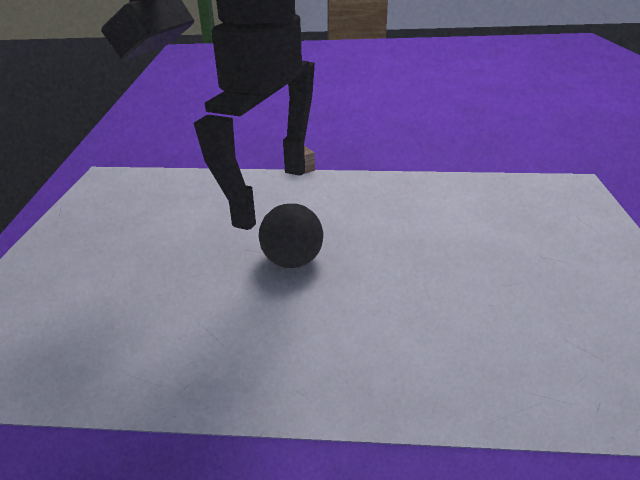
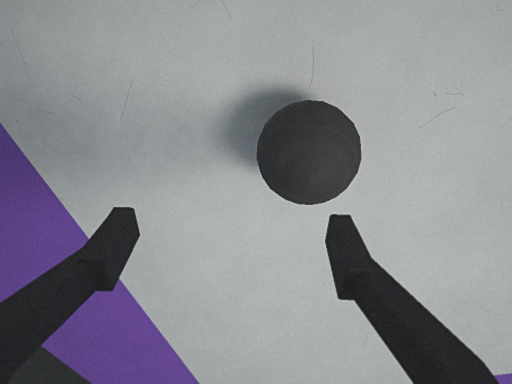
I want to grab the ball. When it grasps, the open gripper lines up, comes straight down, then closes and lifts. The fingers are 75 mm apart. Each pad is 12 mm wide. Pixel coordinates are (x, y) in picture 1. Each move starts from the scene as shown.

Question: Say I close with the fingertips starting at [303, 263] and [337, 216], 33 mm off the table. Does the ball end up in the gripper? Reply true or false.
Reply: false

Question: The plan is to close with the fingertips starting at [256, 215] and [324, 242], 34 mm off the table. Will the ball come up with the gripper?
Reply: Yes

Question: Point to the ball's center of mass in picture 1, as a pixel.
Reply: [291, 235]
